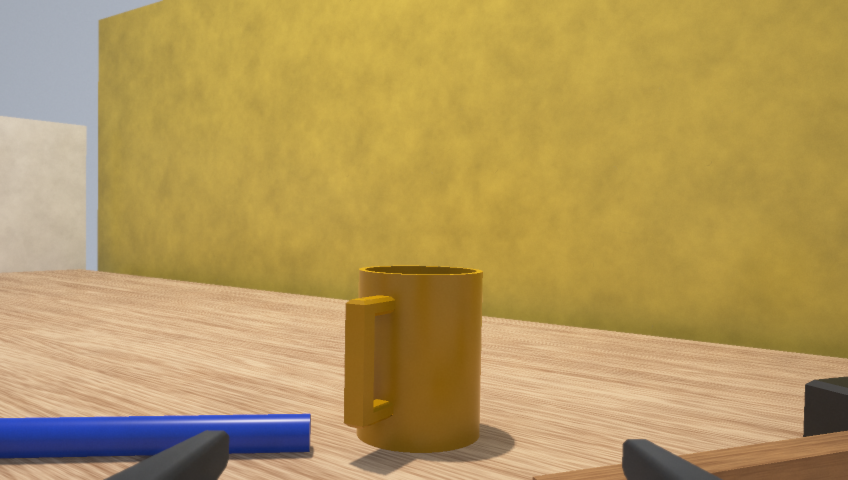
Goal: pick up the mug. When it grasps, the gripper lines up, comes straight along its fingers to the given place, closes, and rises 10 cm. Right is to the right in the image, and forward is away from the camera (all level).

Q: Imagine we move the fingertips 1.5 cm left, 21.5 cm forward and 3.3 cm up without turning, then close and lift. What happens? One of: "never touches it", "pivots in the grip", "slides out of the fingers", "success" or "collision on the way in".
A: never touches it

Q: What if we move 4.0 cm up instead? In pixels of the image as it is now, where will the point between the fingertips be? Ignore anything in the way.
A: [428, 281]

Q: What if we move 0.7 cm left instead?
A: [394, 451]

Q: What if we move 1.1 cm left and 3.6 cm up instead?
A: [381, 299]

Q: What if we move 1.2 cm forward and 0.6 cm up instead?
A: [425, 414]

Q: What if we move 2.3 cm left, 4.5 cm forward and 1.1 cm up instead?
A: [347, 364]

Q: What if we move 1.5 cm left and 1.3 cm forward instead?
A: [364, 432]

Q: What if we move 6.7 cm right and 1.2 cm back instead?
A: [736, 476]
